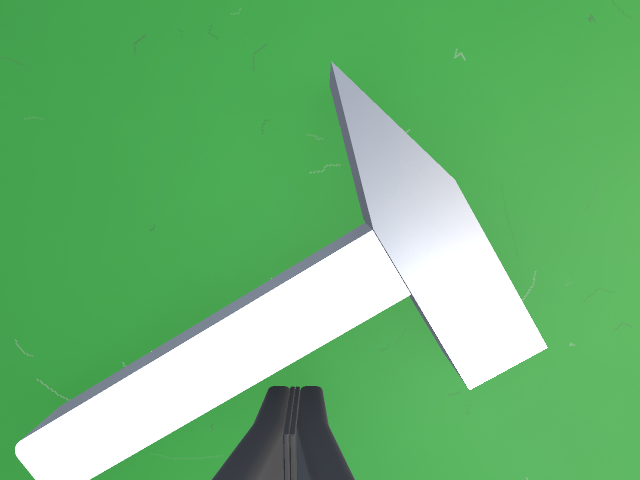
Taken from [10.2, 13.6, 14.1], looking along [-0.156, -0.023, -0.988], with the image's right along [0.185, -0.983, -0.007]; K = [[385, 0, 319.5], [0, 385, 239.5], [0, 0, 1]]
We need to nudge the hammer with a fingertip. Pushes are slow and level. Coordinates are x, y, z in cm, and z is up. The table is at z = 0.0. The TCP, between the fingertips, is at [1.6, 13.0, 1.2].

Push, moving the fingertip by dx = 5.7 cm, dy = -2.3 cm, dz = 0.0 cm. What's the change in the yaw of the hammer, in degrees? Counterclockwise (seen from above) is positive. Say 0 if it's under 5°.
-23

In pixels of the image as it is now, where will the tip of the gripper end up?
[389, 280]

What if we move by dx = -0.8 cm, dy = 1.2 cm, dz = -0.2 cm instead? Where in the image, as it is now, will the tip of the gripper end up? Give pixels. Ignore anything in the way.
[261, 426]

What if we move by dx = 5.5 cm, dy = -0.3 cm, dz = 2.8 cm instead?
[334, 297]

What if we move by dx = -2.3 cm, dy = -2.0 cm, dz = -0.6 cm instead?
[337, 468]
